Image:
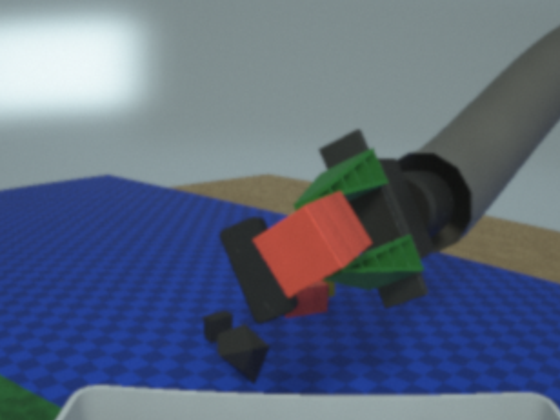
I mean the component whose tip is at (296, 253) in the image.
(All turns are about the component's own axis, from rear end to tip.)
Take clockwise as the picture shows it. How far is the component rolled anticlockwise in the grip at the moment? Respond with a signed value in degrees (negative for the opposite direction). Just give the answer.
7
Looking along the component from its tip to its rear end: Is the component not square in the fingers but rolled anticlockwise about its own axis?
Yes
